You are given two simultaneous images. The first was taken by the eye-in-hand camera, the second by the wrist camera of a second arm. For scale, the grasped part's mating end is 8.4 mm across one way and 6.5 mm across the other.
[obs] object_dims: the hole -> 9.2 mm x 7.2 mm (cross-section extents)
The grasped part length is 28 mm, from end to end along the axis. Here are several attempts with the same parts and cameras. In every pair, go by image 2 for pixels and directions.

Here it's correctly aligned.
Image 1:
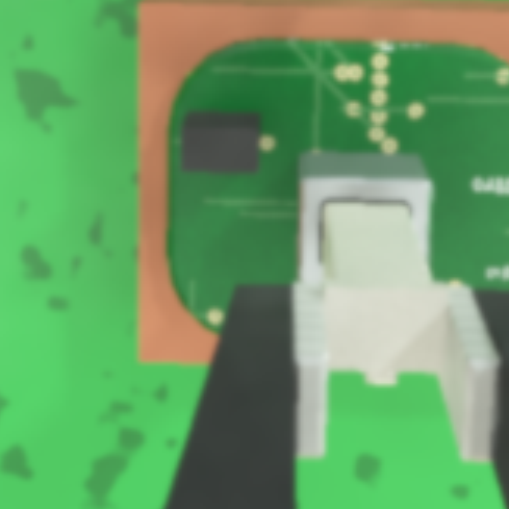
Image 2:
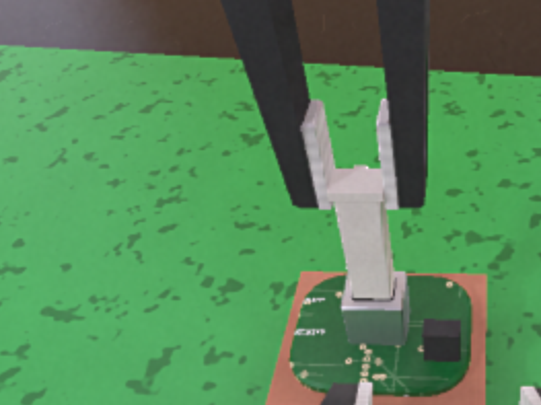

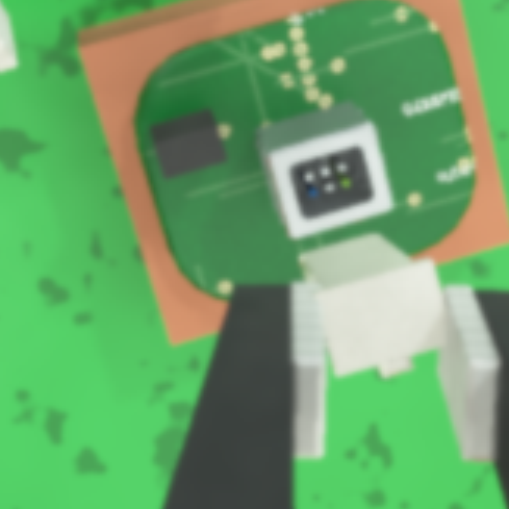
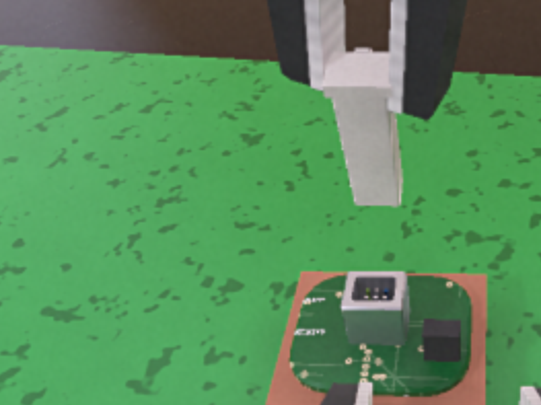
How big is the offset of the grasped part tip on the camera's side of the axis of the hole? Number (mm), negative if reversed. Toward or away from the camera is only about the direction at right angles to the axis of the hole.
-1
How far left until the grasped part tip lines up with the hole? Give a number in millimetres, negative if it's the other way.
4
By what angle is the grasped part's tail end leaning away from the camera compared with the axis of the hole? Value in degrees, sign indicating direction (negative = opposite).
-13.1
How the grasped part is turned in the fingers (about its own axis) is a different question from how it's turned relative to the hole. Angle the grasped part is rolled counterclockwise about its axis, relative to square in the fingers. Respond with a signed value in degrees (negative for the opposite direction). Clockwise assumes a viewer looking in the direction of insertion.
16.9
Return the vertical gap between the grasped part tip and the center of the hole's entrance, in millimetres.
24 mm

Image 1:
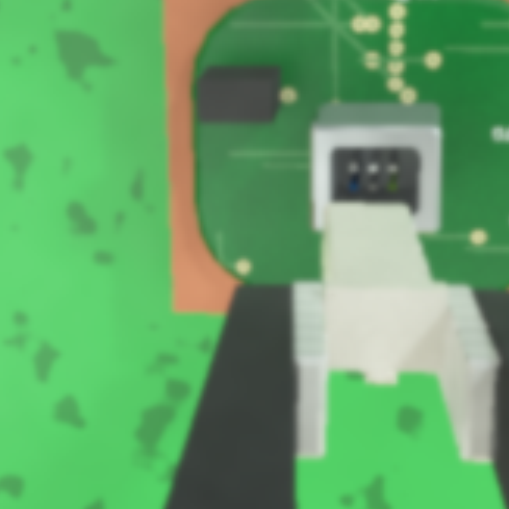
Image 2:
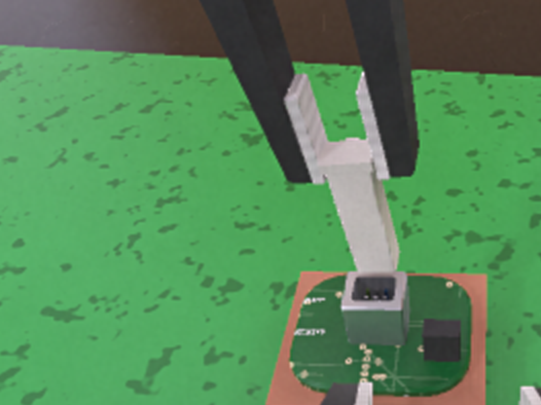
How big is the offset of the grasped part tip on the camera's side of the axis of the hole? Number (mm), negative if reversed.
-4
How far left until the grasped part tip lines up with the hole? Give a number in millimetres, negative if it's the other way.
2
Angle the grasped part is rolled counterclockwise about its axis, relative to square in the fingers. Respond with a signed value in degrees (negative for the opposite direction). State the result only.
0.0
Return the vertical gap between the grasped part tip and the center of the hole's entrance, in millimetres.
3 mm
